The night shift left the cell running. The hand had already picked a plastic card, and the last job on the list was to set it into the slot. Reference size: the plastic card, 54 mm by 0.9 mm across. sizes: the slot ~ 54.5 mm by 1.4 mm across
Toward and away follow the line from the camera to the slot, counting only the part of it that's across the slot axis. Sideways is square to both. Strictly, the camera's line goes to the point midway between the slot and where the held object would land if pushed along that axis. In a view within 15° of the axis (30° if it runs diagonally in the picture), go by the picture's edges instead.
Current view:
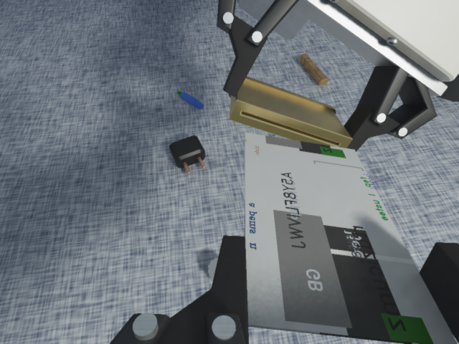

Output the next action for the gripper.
Swing the plastic card's rear end 2° right and 4° toward the camera, pivoting on its leading end. Roll it 9° clockwise, as seen from its rear end. Move the plastic card 1.8 mm left and 1.8 mm toward the camera. Then guide it straight in.
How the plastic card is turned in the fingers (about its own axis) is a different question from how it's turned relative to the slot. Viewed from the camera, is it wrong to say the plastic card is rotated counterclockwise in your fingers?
Yes
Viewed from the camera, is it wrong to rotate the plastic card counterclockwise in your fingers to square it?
No
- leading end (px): (300, 141)
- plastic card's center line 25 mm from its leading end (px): (309, 175)
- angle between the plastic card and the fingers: 9°
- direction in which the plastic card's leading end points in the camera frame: [0.04, -0.64, 0.77]
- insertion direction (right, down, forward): [0.03, -0.57, 0.82]
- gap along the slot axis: 11.0 mm
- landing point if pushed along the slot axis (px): (296, 131)
